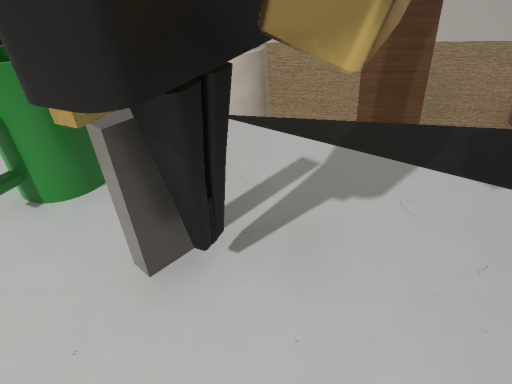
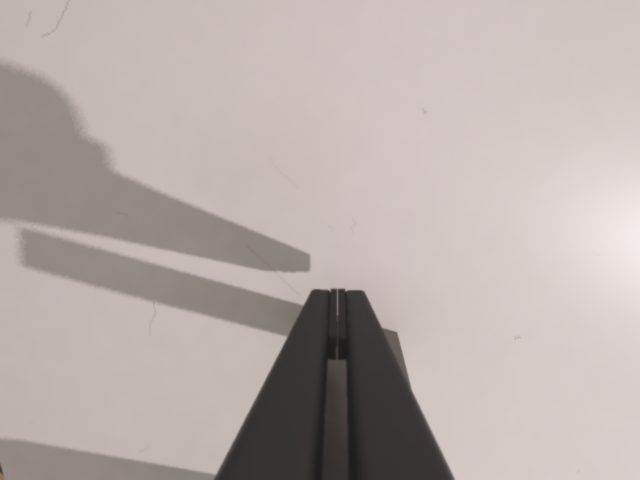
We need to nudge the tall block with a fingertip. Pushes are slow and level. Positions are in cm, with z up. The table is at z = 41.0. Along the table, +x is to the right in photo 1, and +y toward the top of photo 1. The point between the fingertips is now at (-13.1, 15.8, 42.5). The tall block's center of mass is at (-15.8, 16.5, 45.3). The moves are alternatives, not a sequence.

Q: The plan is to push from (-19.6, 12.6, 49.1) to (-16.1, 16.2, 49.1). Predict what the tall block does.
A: It starts to tip over.

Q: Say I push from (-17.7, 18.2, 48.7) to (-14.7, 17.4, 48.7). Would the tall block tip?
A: Yes
